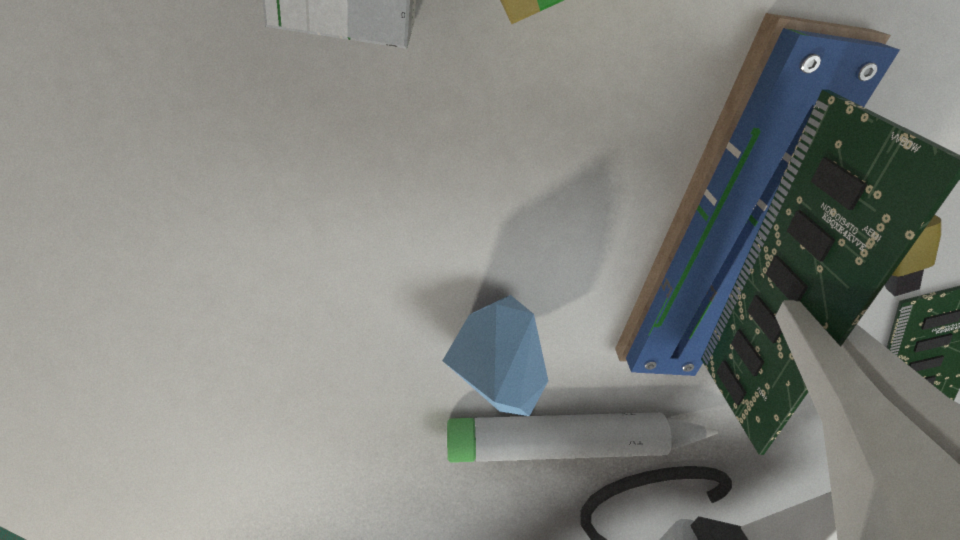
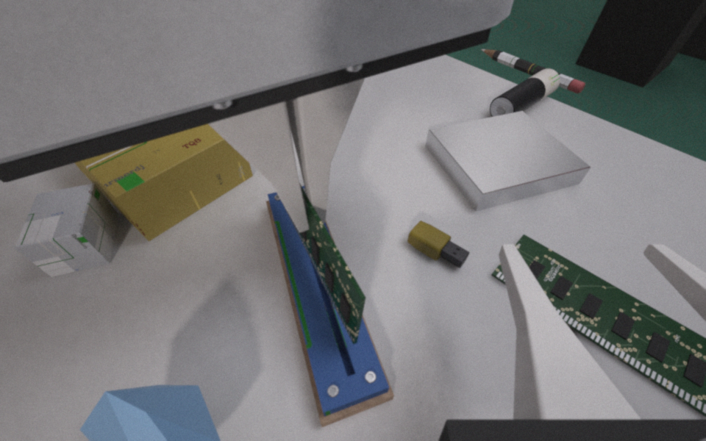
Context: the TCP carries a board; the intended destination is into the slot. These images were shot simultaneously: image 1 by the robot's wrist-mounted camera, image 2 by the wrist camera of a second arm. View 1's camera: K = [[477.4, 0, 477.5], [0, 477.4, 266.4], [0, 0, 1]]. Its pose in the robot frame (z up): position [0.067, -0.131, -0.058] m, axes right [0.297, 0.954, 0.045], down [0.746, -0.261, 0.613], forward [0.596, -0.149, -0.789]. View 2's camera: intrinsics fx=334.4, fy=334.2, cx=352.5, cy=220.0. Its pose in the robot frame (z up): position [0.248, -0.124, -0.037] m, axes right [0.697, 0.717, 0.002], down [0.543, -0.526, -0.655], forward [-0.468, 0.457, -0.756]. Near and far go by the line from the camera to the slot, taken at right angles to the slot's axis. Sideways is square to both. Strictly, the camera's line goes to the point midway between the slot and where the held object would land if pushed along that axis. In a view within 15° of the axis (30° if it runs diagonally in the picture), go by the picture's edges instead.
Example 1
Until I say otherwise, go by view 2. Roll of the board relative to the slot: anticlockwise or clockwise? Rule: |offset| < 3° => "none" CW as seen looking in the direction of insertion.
anticlockwise
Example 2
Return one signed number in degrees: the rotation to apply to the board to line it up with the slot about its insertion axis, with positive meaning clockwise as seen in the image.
8
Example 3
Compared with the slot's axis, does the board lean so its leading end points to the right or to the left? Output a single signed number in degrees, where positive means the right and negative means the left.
-4
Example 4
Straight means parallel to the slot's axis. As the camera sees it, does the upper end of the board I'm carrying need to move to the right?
No
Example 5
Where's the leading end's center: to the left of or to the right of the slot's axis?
left
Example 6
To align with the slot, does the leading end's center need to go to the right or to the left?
right
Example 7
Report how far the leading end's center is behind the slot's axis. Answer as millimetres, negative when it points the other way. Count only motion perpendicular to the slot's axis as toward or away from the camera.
6.9
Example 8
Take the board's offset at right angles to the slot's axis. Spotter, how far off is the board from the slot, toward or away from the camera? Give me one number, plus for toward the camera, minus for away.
-6.9 mm
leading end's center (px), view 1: (750, 252)
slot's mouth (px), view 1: (732, 256)
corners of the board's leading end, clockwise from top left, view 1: (816, 99), (823, 99), (706, 353), (702, 354)
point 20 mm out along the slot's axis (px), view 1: (766, 299)
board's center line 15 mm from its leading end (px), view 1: (781, 286)
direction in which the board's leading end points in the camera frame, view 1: [-0.11, -0.62, 0.77]
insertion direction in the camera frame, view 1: [-0.04, -0.61, 0.79]
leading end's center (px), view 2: (309, 254)
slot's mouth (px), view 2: (318, 274)
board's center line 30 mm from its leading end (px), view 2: (307, 210)
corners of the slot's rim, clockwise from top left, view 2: (294, 207), (299, 206), (354, 371), (346, 374)
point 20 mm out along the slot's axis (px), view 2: (315, 250)
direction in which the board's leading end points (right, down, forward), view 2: [-0.07, 0.66, 0.75]
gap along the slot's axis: 7.8 mm
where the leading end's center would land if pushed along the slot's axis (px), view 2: (311, 263)
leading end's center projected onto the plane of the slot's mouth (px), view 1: (737, 237)
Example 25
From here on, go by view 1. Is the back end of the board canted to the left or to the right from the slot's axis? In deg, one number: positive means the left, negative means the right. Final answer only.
-2
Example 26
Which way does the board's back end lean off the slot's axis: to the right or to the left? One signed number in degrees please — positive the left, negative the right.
-2
